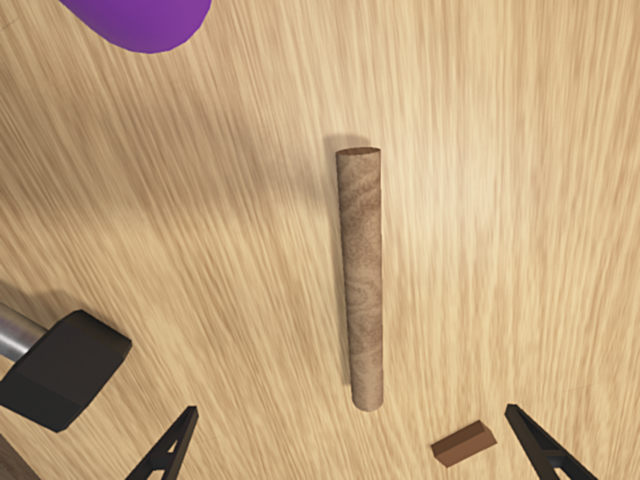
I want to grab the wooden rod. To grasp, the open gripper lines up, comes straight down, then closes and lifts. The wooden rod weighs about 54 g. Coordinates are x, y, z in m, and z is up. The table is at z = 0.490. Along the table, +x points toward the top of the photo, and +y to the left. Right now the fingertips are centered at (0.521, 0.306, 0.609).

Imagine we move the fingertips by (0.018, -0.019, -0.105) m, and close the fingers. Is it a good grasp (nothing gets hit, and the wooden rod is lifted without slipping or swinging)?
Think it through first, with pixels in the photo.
Open fingertips: (283, 239) and (455, 237)
Their height above the table: 0.014 m
Way in: clear.
The fingers overlap it by 0.011 m from their tips.
Width at the pads: 0.024 m
Once gripped, the pads press on it about 10° from head-on.
Weight: about 54 g
Center of mass: (363, 296), 0.043 m horizontally from the middle of where it's gripped
The pads can hold that.
Answer: Yes.

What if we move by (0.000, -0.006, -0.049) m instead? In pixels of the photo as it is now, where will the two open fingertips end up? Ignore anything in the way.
(245, 321) and (466, 319)

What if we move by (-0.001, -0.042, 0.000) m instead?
(319, 413) and (626, 411)

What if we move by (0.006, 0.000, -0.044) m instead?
(228, 318) and (459, 316)

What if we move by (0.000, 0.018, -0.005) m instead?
(152, 398) and (447, 397)

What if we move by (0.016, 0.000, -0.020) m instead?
(209, 334) and (487, 332)

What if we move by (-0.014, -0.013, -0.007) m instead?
(243, 420) and (521, 419)

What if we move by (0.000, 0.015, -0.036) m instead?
(190, 339) and (429, 337)
